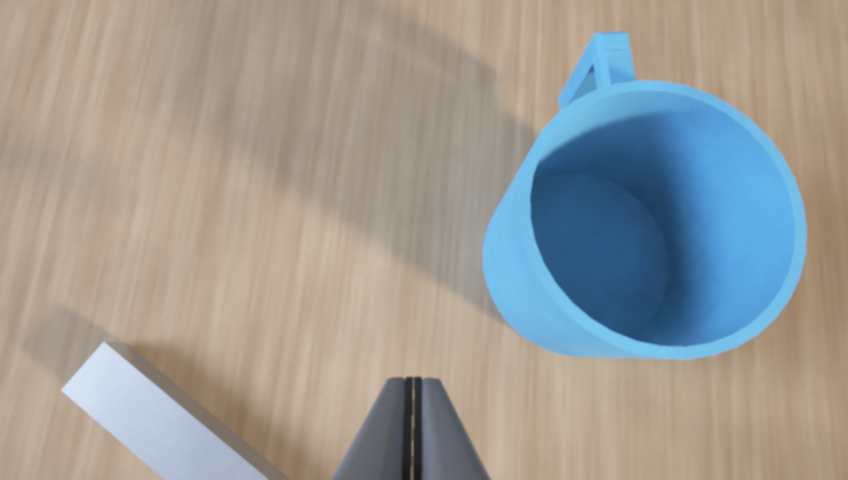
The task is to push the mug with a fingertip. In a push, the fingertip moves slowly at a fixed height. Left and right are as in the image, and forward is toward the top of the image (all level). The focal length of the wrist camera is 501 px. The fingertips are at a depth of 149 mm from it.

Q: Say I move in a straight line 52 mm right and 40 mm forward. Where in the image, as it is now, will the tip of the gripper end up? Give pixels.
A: (579, 254)

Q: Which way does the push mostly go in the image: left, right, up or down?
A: right

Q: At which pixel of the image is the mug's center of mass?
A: (602, 230)

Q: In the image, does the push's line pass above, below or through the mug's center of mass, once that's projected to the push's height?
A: Through it

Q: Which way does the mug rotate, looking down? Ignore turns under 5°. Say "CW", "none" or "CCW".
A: none

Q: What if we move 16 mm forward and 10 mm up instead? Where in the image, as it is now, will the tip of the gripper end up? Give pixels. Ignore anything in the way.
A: (413, 330)

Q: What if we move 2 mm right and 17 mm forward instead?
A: (419, 326)

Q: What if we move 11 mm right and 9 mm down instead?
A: (448, 382)

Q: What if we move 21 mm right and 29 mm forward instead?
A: (480, 286)

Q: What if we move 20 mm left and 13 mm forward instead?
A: (348, 338)
